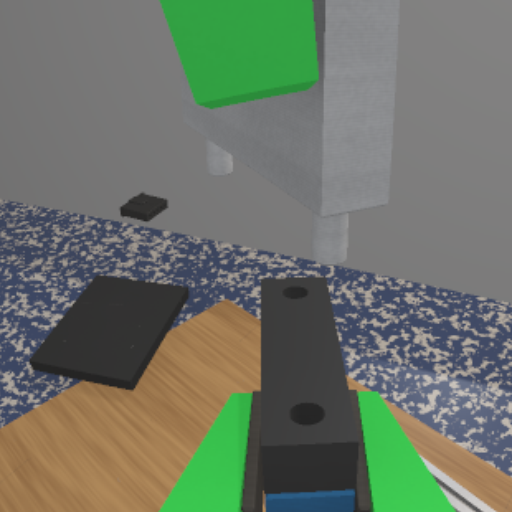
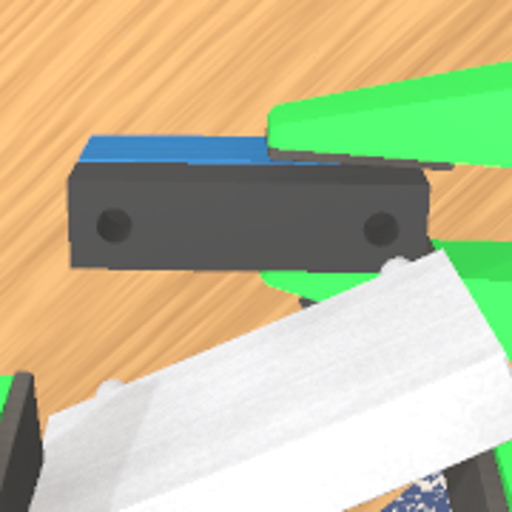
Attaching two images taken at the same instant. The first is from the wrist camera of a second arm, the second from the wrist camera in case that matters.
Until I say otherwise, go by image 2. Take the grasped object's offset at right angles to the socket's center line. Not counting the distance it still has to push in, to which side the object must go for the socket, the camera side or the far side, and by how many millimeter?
To the camera side, 5.8 mm.
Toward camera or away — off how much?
5.8 mm away from the camera.
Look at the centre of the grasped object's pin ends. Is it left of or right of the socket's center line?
right
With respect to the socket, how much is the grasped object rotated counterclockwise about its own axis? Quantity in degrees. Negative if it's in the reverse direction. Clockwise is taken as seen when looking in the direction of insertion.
25
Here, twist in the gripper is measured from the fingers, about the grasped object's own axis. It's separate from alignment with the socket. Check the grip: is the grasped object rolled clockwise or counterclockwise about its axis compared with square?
counterclockwise
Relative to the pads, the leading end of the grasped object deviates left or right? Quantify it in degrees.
left, 3 degrees
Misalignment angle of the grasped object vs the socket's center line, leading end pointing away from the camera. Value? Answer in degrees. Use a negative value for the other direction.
1
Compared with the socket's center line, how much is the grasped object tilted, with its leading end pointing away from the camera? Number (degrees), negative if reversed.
1
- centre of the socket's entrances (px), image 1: (300, 343)
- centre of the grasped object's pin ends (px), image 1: (265, 209)
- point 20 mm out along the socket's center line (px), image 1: (298, 250)
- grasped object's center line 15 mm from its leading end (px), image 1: (264, 126)
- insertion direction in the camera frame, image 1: [0.01, 0.88, 0.47]
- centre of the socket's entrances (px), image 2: (247, 227)
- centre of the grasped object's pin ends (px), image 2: (253, 335)
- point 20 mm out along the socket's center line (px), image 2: (247, 274)
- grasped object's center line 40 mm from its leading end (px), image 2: (271, 491)
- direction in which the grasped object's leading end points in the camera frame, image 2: [-0.06, -0.31, 0.95]
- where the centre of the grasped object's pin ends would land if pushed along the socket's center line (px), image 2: (253, 260)
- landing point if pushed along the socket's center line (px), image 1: (271, 347)
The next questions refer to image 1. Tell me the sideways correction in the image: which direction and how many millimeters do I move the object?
Right, 5.7 mm
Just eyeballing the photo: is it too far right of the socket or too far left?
It's too far left.
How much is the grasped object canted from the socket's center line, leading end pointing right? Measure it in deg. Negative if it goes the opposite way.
-1
